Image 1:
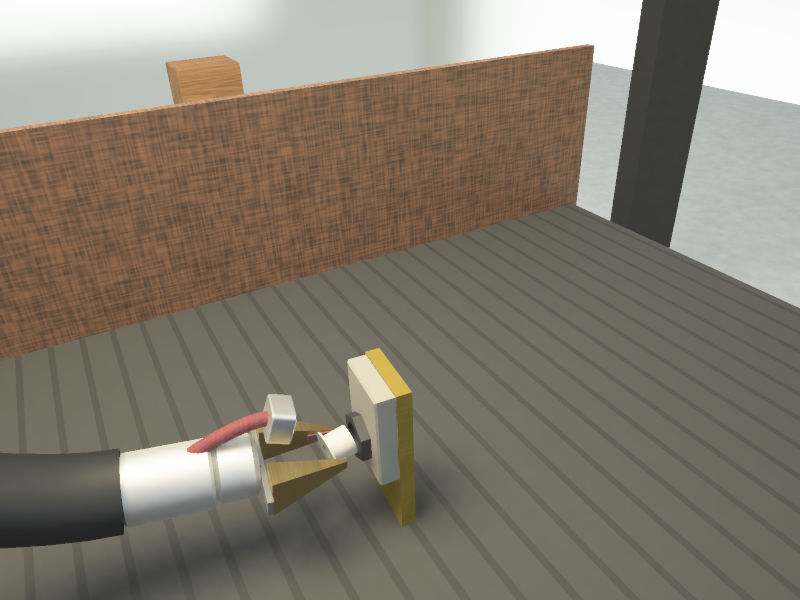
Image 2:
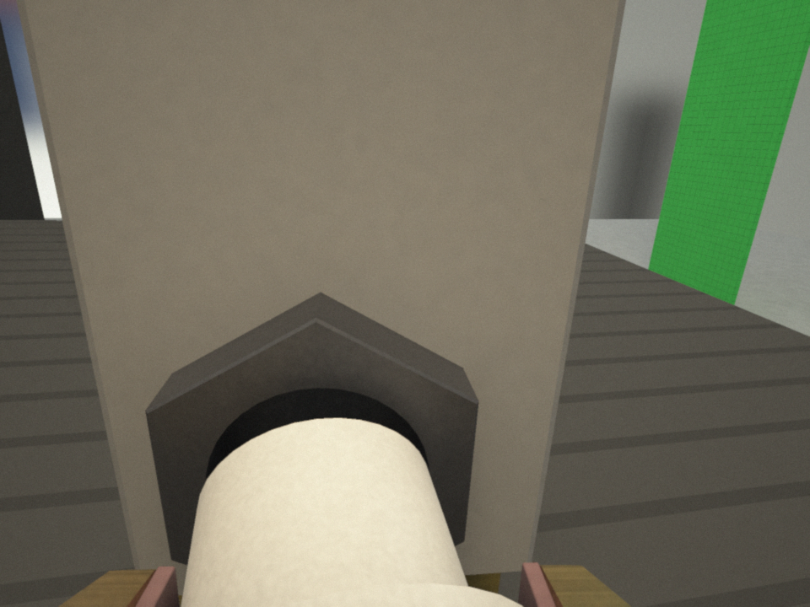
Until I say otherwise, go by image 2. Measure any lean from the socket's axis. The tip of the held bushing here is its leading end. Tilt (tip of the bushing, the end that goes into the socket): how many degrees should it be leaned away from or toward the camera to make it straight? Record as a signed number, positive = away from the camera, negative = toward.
8°
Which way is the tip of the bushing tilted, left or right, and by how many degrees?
Left, 8 degrees
